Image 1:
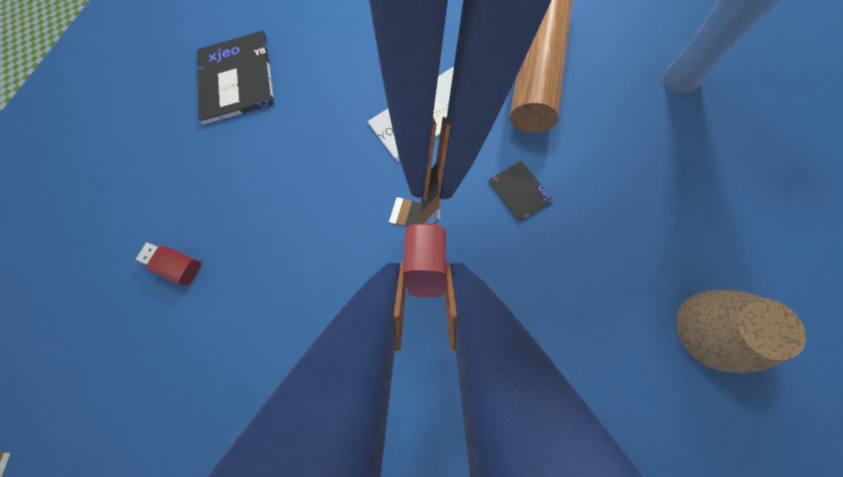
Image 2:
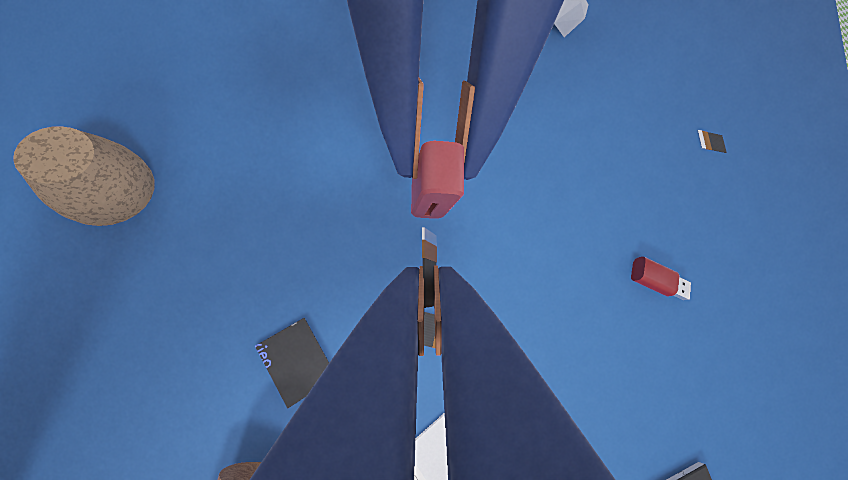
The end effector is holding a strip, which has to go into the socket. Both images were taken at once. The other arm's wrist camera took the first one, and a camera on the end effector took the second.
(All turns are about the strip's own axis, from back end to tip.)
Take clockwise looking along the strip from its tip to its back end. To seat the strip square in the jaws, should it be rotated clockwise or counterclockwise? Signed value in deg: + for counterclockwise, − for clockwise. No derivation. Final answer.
15
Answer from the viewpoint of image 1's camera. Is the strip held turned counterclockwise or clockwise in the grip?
Clockwise
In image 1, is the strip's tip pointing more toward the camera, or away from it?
Toward
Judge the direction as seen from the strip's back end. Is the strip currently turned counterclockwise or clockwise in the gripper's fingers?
Counterclockwise
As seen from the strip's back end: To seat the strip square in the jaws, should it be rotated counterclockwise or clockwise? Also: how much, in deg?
Clockwise, 15 degrees
